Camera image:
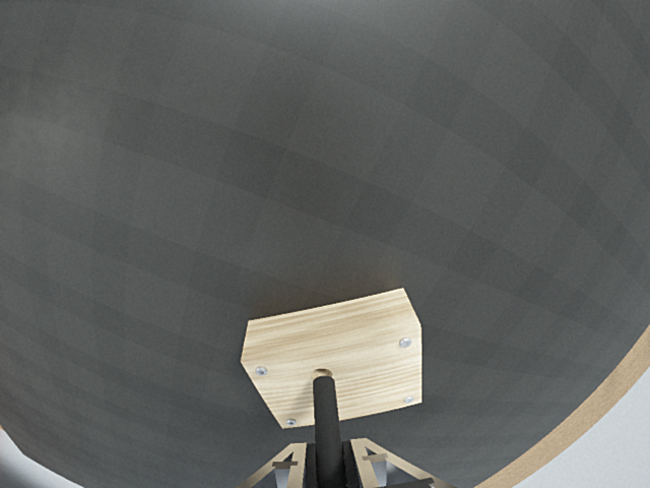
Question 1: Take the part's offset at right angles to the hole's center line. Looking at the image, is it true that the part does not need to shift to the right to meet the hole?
Yes

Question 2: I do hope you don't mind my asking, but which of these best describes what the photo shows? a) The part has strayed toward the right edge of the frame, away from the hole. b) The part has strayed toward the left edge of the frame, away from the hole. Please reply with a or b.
a

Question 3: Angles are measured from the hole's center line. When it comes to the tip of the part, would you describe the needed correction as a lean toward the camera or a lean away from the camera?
Toward

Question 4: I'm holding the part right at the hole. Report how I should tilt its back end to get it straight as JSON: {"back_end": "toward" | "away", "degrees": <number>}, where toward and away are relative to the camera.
{"back_end": "away", "degrees": 4}
